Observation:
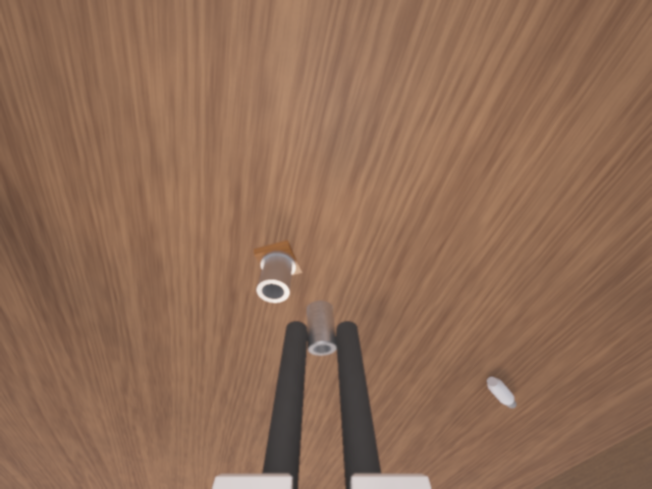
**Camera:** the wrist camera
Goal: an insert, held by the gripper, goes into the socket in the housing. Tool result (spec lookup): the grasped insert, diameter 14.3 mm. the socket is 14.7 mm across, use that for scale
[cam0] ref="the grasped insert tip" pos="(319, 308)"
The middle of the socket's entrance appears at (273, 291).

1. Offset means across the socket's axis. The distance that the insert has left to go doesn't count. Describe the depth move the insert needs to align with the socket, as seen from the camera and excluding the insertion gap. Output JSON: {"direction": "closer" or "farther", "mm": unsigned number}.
{"direction": "farther", "mm": 12.4}
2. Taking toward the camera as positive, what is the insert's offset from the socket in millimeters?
12.4 mm
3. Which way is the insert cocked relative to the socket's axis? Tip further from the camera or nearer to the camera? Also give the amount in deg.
nearer, 6 degrees
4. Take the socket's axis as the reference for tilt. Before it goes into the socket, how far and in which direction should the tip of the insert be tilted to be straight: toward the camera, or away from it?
6° away from the camera
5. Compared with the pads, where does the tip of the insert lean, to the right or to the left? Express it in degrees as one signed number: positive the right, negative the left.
-4
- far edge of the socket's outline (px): (272, 299)
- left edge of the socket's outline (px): (261, 290)
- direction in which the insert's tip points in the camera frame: [-0.06, -0.69, 0.72]
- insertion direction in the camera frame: [0.00, -0.61, 0.80]
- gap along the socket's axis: 20.2 mm
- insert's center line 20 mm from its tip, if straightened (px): (319, 340)
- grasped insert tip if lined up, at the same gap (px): (267, 318)
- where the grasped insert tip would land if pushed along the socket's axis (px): (319, 282)
